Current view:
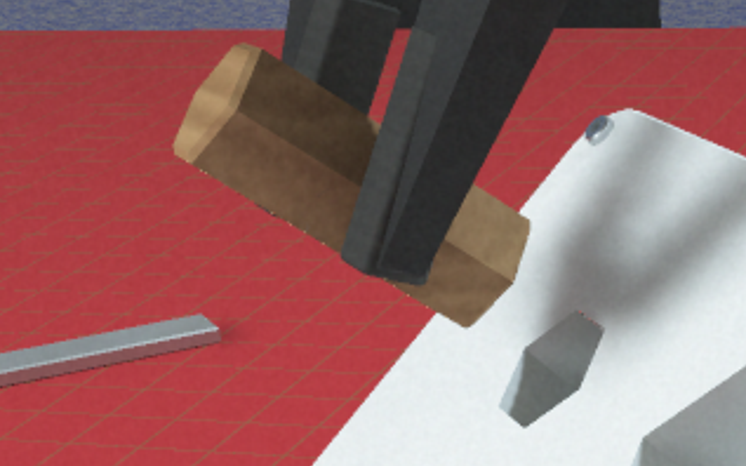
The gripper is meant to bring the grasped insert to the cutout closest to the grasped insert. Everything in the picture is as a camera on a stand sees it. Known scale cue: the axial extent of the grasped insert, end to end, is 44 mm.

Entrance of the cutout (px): (551, 368)
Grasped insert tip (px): (491, 271)
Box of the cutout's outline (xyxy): [501, 311, 602, 426]
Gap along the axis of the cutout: 13 mm
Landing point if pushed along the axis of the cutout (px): (558, 328)
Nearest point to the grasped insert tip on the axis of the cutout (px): (482, 311)
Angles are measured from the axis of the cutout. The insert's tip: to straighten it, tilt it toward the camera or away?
Away, by 2°.
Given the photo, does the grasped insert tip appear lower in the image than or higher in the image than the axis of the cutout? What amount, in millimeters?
Higher, 5 mm
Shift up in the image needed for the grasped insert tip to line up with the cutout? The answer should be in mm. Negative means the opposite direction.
-5
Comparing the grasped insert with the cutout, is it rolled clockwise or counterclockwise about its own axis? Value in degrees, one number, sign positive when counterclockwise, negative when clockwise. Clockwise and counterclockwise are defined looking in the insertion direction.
+3
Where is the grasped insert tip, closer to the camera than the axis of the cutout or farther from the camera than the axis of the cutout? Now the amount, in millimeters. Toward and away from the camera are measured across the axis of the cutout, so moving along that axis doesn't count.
Farther, 6 mm
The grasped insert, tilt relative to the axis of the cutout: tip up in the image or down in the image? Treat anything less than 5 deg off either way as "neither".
Up
